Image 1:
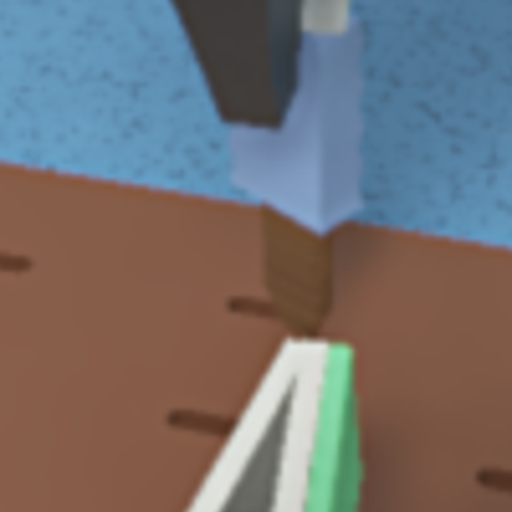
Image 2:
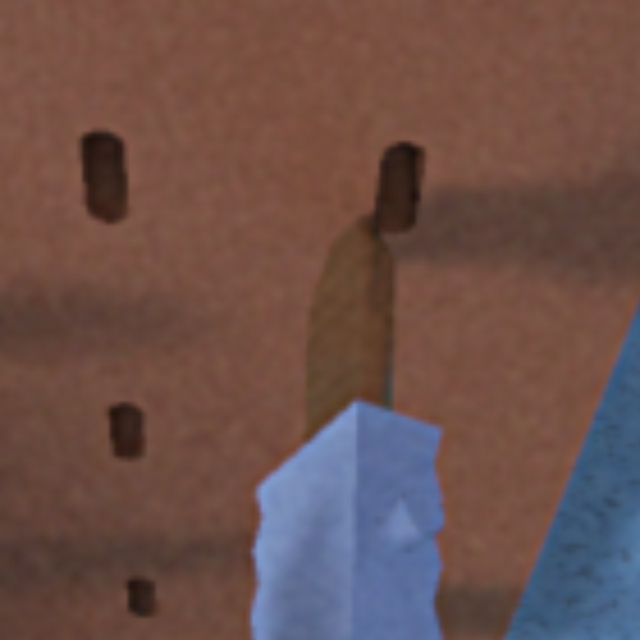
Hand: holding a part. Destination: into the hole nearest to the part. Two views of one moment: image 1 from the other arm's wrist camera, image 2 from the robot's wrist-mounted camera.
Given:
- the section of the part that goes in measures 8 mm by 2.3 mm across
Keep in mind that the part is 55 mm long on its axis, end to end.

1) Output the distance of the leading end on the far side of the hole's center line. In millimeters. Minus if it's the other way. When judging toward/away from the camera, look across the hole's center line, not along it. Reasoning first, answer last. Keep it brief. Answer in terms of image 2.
Image 2: leading end at (352, 234), hole at (398, 190)
Image 1: leading end at (298, 328), hole at (268, 309)
Let g be the gap along the axis, d the offset away from image 2's camera, and s the offset to the right in image 2
s ≈ -2.8 mm
In image 2 it looks 2.5 mm out along the axis: 0.78 g + 0.63 d + 0.01 s = 2.5
In image 1 it looks 2.8 mm across the axis (right is positive): 0.97 d + 0.23 s = 2.8
Solving: g = 0.4 mm, d = 3.6 mm
Answer: 3.6
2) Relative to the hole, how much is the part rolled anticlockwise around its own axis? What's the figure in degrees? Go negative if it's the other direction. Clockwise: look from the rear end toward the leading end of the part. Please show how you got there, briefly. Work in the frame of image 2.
Across its leading end, its midline runs from (344, 231) to (360, 237)
Matched to the hole, that would run from (342, 234) to (361, 234)
So it's rolled about 27° clockwise
Answer: -27
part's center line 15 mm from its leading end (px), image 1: (296, 201)
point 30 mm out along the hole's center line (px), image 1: (260, 40)
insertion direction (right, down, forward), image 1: [-0.01, 0.75, 0.66]
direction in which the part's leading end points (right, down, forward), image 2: [0.05, -0.92, 0.38]
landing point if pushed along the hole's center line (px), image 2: (352, 229)
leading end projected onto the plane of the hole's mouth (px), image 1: (298, 331)
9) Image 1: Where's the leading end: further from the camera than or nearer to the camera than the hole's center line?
nearer
